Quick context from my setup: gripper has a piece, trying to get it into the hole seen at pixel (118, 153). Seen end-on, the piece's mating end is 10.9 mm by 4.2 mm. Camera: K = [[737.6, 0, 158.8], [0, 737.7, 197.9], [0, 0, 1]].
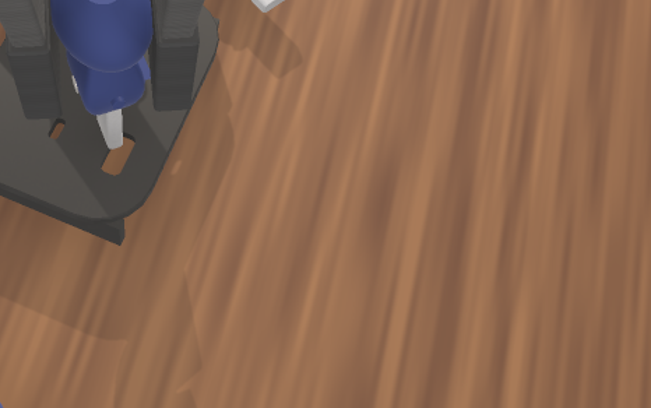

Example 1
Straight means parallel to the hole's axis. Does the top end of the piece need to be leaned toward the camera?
Yes
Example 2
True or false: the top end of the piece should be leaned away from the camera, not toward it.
False
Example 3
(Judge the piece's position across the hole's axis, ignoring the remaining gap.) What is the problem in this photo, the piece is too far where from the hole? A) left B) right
A
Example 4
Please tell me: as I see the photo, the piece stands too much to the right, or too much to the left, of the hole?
Too much to the left
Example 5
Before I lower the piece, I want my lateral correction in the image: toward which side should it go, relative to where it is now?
The right.
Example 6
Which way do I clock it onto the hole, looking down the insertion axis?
Clockwise
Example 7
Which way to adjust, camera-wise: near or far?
Near.
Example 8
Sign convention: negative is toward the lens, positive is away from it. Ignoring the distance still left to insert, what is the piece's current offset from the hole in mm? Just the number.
6.3
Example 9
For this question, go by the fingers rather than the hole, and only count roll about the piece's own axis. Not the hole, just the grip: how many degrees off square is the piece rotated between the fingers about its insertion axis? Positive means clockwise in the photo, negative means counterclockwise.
-15°
